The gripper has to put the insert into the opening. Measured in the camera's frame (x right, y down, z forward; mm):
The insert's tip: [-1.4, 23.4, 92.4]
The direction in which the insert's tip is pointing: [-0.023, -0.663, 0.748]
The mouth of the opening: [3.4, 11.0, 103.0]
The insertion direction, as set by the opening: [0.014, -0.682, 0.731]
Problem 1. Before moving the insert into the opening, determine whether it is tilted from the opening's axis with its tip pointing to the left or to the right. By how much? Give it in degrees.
left, 2°

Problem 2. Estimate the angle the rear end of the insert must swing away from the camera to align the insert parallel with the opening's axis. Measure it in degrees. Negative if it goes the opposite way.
1

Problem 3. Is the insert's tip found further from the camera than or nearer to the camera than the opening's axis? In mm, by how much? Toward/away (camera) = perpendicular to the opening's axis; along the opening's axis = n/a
further, 1.8 mm

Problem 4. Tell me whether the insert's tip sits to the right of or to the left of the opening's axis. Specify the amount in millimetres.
left, 4.5 mm
